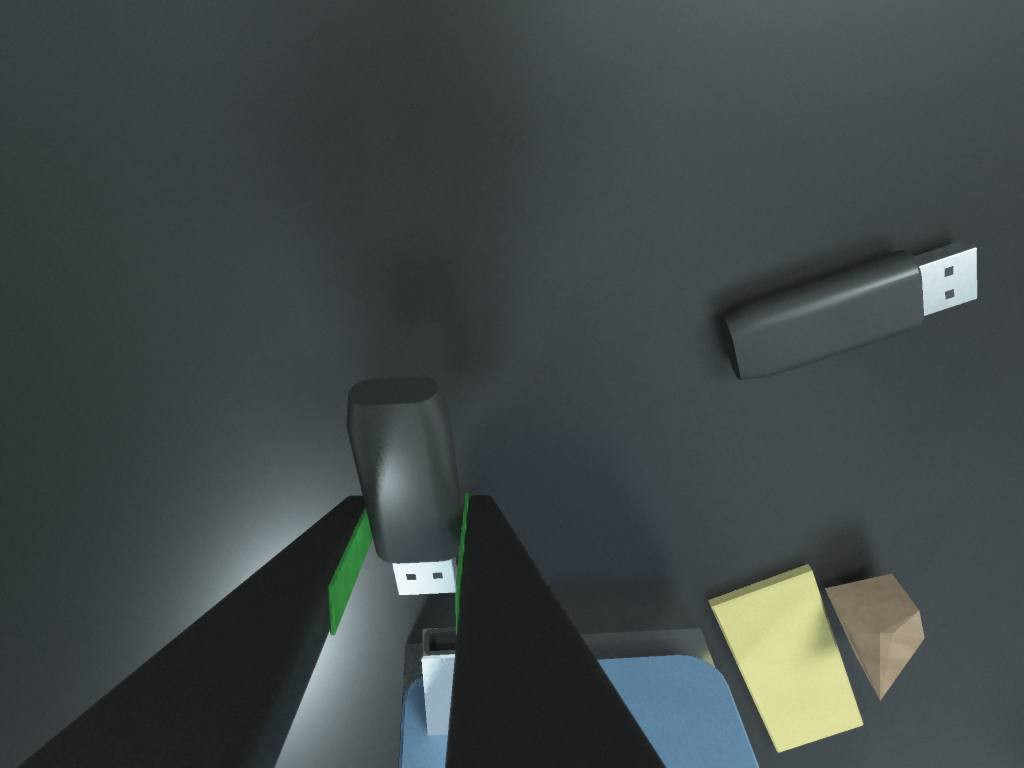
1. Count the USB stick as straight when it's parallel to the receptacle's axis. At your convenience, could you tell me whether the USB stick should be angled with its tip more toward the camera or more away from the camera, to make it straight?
Toward
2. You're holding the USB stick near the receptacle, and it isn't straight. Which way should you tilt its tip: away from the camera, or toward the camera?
toward
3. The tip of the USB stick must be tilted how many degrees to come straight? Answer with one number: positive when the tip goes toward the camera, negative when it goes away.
+5°
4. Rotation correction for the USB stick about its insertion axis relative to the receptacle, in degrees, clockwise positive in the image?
-3
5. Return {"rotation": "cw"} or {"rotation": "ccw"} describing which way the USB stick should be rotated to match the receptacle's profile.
{"rotation": "ccw"}
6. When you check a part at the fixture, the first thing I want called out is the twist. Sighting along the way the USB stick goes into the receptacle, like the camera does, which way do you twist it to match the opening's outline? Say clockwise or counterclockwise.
counterclockwise
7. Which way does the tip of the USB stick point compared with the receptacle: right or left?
Right
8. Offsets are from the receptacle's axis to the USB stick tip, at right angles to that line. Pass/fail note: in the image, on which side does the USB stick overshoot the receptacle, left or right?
Left
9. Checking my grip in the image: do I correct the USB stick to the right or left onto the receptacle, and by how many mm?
Right, 5 mm
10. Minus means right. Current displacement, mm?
5 mm
